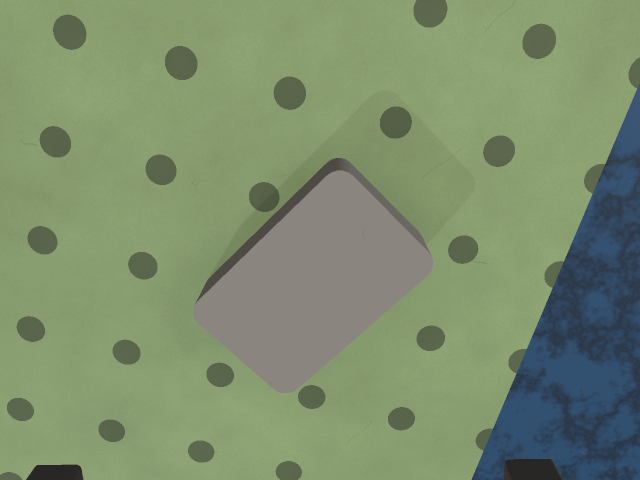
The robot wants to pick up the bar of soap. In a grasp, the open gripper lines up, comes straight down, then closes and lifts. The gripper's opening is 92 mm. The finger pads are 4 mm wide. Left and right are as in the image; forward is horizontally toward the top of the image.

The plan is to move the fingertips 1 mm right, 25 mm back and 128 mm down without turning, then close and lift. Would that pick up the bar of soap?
No.
